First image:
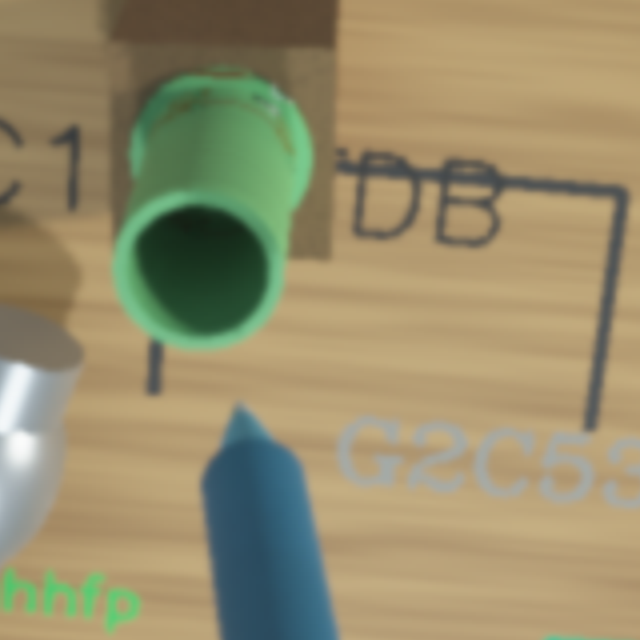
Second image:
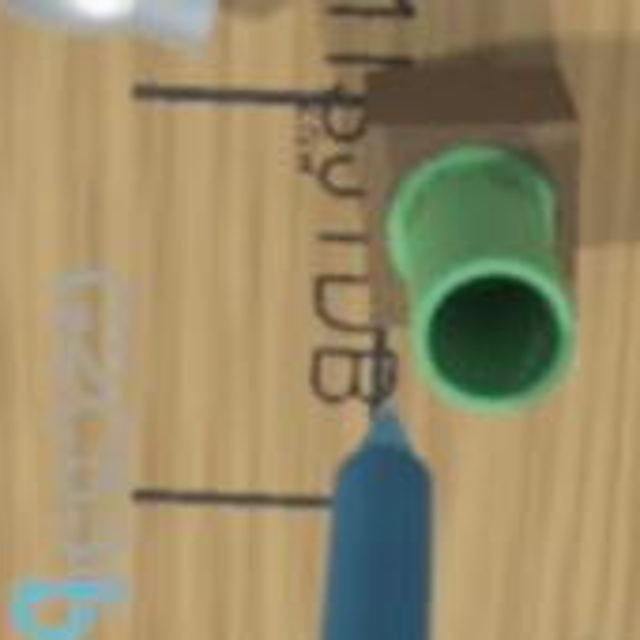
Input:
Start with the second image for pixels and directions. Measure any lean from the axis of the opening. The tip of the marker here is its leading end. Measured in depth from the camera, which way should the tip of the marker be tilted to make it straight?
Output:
Away from the camera
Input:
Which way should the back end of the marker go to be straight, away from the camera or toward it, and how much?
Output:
Toward the camera, 7 degrees.
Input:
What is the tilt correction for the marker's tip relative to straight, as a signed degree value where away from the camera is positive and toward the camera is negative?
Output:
+7°
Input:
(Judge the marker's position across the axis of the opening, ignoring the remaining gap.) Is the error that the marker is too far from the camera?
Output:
Yes
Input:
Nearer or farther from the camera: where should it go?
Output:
nearer
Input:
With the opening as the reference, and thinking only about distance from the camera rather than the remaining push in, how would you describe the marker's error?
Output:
Further from the camera than the target
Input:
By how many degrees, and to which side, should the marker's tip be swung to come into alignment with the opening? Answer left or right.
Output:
4 degrees, left
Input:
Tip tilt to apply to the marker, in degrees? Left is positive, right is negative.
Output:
+4°
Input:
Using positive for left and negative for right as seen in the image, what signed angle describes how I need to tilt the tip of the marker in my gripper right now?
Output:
4°
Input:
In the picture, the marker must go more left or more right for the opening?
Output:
More right
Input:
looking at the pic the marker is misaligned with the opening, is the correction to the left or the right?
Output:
to the right
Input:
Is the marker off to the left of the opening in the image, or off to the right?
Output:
It's off to the left.
